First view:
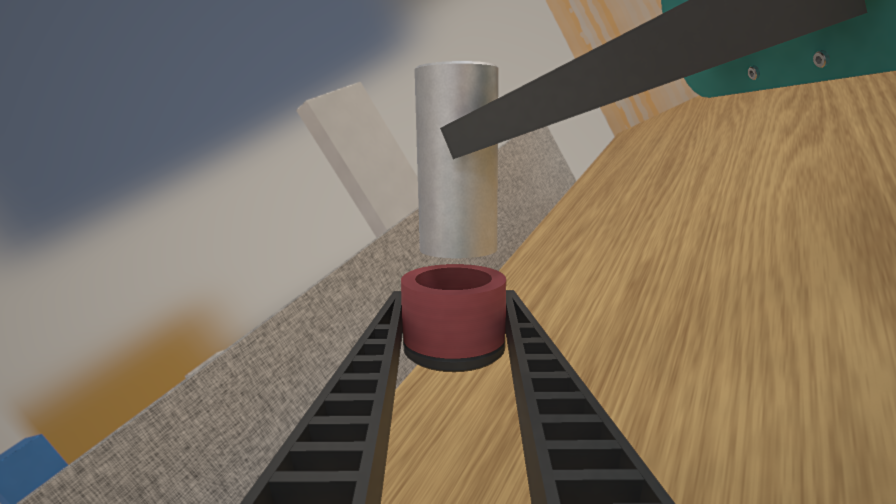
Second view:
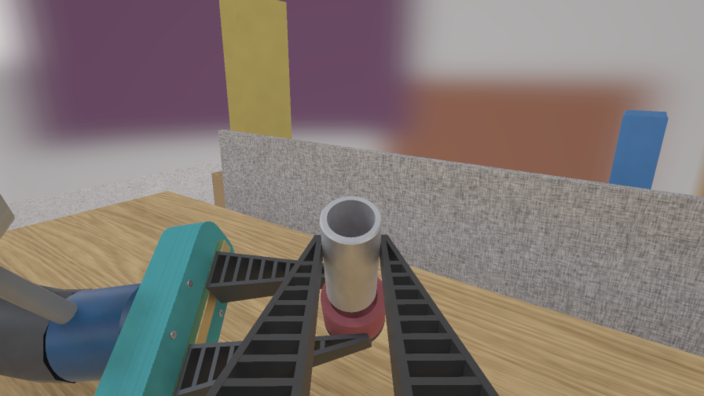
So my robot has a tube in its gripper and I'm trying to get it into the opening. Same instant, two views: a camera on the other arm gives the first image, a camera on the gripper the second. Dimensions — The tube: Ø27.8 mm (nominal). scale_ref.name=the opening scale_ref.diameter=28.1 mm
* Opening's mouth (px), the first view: [453, 278]
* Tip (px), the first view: [458, 249]
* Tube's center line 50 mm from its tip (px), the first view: [456, 104]
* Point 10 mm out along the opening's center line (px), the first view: [453, 251]
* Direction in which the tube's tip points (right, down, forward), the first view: [0.02, 0.98, 0.22]
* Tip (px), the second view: [351, 288]
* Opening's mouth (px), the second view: [353, 295]
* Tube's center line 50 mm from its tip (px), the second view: [351, 234]
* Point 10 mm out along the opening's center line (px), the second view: [353, 286]
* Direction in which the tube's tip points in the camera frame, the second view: [0.00, 0.67, 0.74]
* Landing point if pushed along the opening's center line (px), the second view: [351, 298]
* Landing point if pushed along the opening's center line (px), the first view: [458, 278]
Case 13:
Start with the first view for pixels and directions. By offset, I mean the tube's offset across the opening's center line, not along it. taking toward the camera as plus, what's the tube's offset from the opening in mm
+0.9 mm
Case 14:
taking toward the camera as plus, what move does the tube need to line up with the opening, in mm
-0.9 mm
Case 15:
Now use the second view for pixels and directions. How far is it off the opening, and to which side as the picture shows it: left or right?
1.0 mm to the left
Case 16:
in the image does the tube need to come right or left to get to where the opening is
right
